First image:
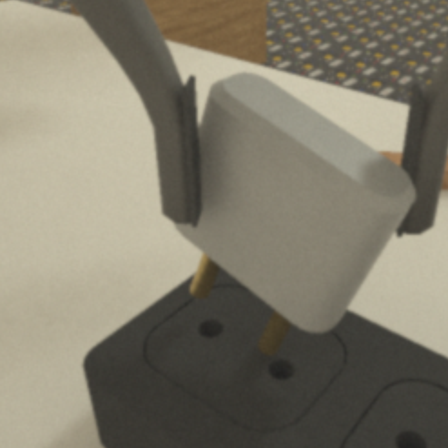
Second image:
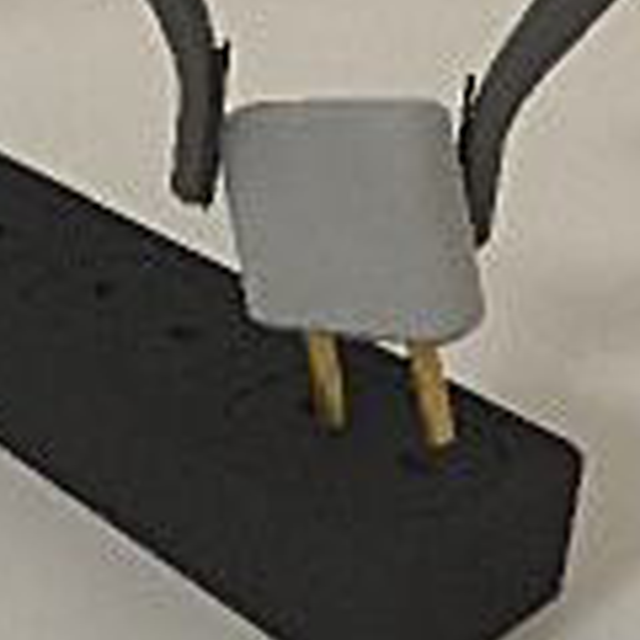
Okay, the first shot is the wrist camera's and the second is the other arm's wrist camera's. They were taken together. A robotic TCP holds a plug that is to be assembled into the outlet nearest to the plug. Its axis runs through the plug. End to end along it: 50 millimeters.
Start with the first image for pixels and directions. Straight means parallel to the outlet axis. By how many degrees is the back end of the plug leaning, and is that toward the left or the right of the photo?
16°, toward the right.
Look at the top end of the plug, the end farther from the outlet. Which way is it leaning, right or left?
Right
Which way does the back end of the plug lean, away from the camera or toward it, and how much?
Toward the camera, 9 degrees.
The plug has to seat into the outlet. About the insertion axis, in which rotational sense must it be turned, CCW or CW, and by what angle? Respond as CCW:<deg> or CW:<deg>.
CW:3
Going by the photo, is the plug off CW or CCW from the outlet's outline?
It's off 3° CCW.
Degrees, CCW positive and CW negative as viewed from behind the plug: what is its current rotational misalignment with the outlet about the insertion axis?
3°
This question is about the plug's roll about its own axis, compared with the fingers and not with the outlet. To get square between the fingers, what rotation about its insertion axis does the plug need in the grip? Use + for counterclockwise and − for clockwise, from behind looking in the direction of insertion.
32°
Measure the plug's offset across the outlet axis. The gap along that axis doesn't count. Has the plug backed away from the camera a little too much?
Yes
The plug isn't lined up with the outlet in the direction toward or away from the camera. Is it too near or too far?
Too far
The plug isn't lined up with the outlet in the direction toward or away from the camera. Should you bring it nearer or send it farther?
Nearer
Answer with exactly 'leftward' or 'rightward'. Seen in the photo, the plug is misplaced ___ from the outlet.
leftward
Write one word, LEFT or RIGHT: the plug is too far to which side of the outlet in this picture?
LEFT
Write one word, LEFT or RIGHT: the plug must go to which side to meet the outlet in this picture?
RIGHT
